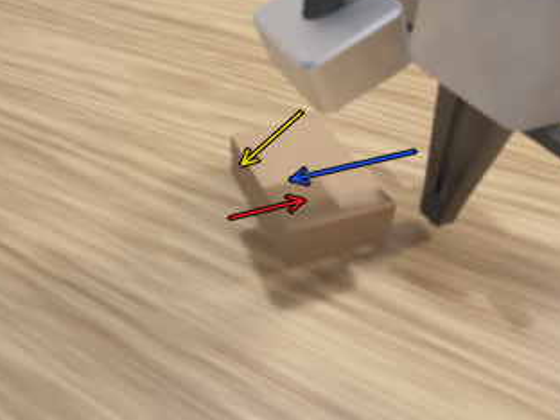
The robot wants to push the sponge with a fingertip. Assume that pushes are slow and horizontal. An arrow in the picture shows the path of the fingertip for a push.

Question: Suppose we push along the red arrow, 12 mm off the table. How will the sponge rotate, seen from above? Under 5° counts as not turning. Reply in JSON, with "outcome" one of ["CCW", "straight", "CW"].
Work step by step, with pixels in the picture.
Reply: The push goes from (230, 218) to (302, 200).
In the picture, it goes mostly right.
The center of mass is at (304, 183).
The push's line passes below the center of mass.
Pushing right, below the center of mass, turns it counterclockwise.
Answer: {"outcome": "CCW"}
